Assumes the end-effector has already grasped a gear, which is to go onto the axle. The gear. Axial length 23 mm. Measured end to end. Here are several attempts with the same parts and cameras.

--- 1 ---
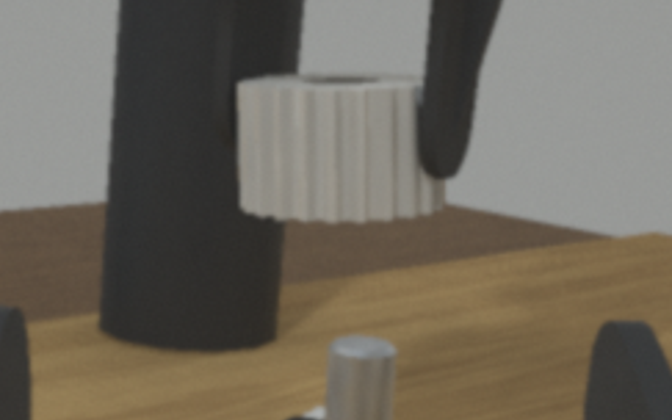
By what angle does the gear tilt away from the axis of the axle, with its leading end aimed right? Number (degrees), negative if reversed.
4

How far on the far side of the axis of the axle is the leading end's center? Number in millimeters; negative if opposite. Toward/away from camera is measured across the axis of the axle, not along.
-6.9

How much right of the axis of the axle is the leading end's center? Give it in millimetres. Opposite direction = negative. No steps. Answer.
-5.5

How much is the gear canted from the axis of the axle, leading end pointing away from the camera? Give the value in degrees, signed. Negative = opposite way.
1

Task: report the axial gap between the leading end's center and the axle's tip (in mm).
28.2

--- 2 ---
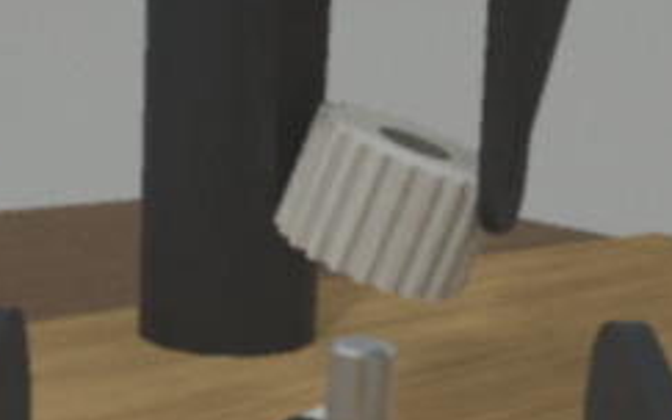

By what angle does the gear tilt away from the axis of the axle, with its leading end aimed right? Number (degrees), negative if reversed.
-18

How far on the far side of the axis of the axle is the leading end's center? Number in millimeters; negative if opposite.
-4.8

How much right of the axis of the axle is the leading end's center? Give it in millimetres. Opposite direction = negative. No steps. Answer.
0.2

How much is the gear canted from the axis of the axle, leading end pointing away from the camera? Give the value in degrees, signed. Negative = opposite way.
6

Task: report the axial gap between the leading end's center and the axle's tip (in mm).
18.6

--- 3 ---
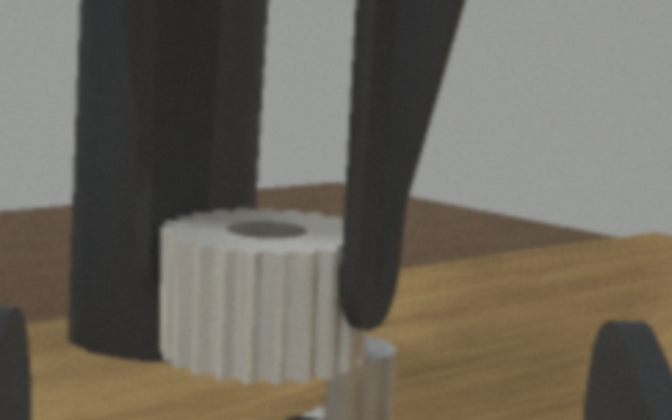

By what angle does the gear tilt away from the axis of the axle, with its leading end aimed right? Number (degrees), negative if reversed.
1

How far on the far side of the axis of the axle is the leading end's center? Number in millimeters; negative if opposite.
-14.8

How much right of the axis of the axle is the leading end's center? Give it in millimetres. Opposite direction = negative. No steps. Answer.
-18.9

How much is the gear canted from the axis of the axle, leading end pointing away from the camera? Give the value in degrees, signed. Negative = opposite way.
3

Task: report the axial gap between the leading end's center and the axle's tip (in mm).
1.1
